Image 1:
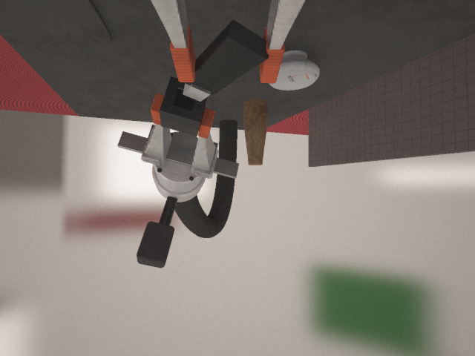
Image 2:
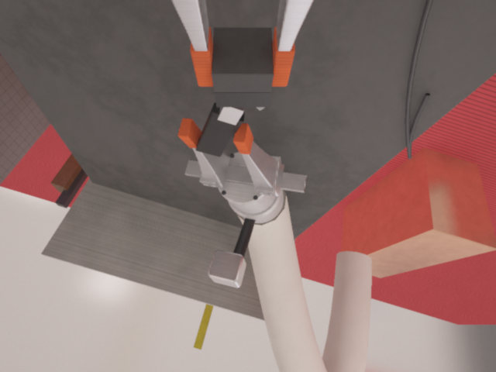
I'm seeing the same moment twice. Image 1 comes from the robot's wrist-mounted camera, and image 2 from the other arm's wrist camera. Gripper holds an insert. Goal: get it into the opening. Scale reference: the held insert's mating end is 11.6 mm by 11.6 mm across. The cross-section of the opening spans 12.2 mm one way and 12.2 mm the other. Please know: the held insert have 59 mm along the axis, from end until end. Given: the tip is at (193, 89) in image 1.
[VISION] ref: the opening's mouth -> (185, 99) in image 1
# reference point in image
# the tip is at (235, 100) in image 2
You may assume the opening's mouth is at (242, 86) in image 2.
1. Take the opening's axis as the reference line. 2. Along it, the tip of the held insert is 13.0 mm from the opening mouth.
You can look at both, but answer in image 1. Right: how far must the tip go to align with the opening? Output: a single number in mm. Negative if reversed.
-4.3

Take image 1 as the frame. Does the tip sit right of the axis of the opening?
Yes

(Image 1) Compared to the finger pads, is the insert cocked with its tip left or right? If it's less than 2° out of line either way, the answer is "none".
Left

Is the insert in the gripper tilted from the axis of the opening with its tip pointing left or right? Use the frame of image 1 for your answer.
Left

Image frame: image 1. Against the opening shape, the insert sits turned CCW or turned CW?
CCW

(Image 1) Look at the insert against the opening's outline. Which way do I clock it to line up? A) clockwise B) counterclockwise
A

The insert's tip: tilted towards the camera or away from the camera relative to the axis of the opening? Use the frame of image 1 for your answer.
Away

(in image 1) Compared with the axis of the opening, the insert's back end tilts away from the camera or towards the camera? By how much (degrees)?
Towards, 8°

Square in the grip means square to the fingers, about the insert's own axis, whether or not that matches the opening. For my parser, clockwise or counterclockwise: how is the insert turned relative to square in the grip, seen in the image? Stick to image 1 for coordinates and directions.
clockwise

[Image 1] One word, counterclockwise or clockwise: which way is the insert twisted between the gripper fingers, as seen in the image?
clockwise

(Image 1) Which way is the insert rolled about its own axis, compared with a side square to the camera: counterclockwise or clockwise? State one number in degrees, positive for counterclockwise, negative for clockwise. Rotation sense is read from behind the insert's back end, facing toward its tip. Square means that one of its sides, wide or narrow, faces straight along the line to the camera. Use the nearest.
33
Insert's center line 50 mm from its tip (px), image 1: (238, 50)
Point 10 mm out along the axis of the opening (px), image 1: (185, 90)
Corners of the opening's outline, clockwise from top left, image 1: (178, 88), (196, 94), (192, 110), (173, 104)
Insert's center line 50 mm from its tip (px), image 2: (212, 143)
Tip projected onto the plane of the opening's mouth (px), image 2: (234, 85)
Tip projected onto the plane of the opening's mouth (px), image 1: (191, 100)
